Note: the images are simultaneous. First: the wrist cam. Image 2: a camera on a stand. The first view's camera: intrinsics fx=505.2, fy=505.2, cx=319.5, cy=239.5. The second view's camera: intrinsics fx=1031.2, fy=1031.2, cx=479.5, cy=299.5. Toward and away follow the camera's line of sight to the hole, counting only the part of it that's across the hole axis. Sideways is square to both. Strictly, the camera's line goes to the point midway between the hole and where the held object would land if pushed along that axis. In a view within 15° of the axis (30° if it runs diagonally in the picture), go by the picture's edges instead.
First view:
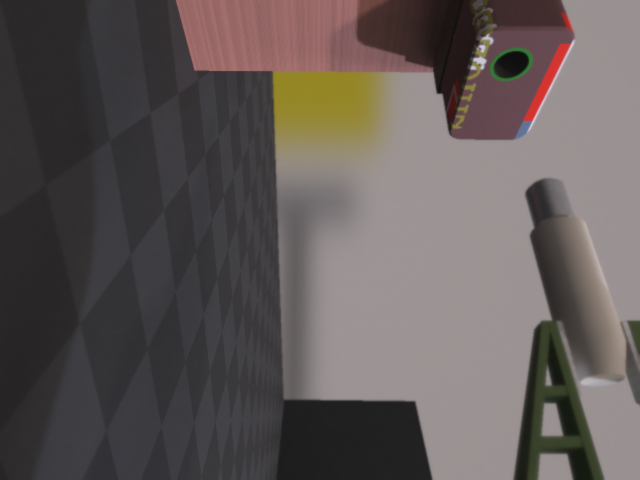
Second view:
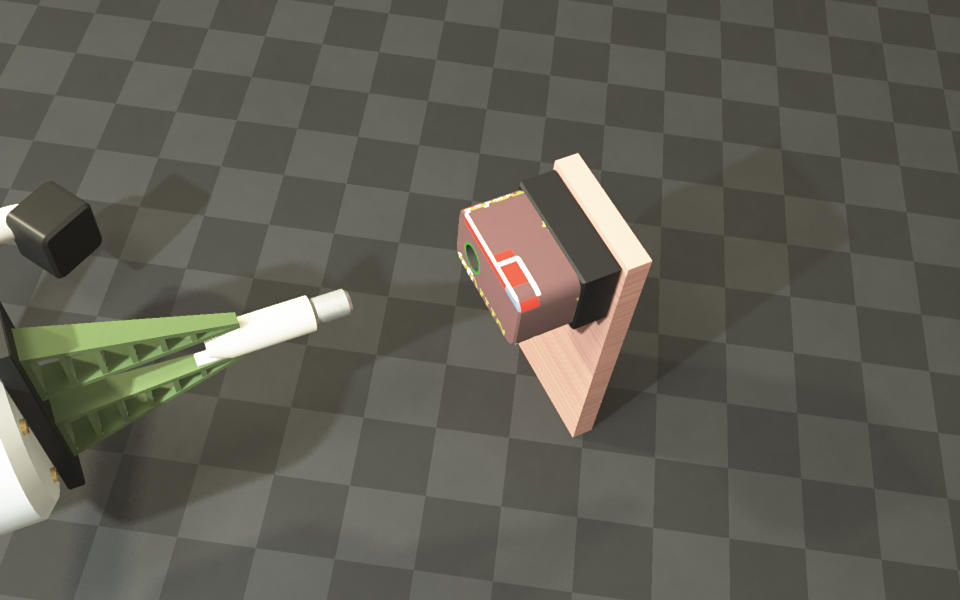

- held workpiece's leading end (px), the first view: [543, 186]
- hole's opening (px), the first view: [511, 64]
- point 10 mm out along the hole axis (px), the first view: [517, 87]
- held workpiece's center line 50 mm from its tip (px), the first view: [602, 378]
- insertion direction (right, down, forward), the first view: [0.01, -0.86, 0.51]
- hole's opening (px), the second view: [472, 258]
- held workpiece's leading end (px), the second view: [349, 300]
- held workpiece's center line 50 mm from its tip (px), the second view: [207, 346]
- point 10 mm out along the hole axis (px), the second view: [447, 267]
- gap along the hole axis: 4.69 cm
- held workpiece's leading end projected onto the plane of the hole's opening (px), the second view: [471, 257]
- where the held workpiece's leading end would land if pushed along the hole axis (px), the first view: [510, 62]
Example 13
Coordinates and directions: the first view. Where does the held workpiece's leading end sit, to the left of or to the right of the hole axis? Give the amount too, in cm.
left, 0.01 cm
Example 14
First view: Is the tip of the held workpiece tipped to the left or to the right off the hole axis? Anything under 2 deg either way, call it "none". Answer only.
none
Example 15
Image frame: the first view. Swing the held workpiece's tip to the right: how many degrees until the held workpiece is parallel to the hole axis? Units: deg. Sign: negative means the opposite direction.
+1
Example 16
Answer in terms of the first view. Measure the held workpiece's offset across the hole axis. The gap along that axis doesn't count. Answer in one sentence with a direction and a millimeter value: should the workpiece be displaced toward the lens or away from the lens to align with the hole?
It should be displaced 0.9 mm away from the lens.
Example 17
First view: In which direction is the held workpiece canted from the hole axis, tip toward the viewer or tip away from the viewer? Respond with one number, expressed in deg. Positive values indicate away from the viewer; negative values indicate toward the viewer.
+1
